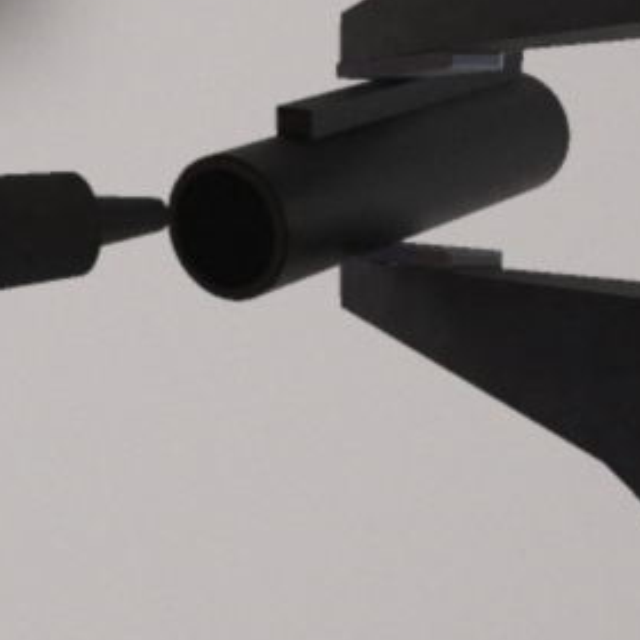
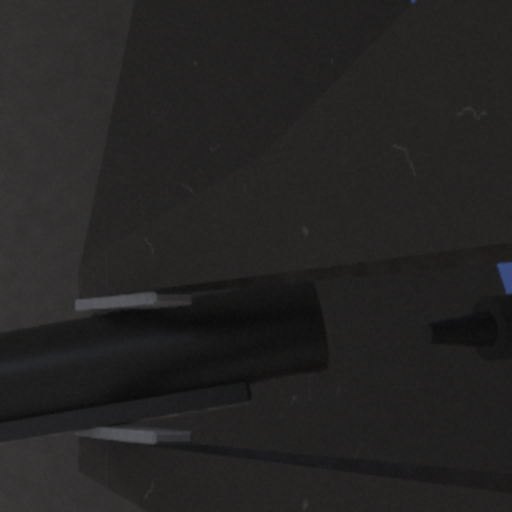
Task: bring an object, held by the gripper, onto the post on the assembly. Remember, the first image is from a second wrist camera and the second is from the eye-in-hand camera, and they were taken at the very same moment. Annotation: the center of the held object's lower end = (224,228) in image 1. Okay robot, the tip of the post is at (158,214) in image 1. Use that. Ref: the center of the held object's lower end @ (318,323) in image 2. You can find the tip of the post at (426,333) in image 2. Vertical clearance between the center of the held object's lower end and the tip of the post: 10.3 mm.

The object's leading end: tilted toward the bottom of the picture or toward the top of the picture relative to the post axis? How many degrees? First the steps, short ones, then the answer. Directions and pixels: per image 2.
Leading end at (318,323)
30 mm back along its center line: (76,366)
If it were straight, that would be at (79,341)
The difference has a component of 23.9 px toward the bottom of the picture
At about 7.92 px/mm, that's 23.9 / 7.92 = 3.0 mm
Its tail end leans asin(3.0 / 30) = 6° that way, so its leading end points toward the top of the picture
Answer: up, 6°

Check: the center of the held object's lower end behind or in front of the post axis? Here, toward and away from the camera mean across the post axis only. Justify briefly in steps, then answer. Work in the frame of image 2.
Image 2: leading end at (318,323), post at (426,333)
Image 1: leading end at (224,228), post at (158,214)
Let g be the gap along the axis, d the offset away from image 2's camera, and s the offset downward in image 2
s ≈ -2.3 mm
In image 2 it looks 12.0 mm out along the axis: 0.89 g + 0.46 d = 12.0
In image 1 it looks 5.1 mm out along the axis: 0.84 g - 0.55 d + 0.05 s = 5.1
Solving: g = 10.3 mm, d = 6.2 mm
Answer: behind

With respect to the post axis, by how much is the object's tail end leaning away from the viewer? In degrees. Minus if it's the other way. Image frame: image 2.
17
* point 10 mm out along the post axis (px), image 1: (266,202)
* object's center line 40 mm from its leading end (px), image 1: (474,144)
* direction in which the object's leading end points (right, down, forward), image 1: [-0.69, 0.18, -0.70]
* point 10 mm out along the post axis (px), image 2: (344,340)
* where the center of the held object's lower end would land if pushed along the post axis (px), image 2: (400,316)
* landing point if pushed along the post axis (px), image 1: (116,241)
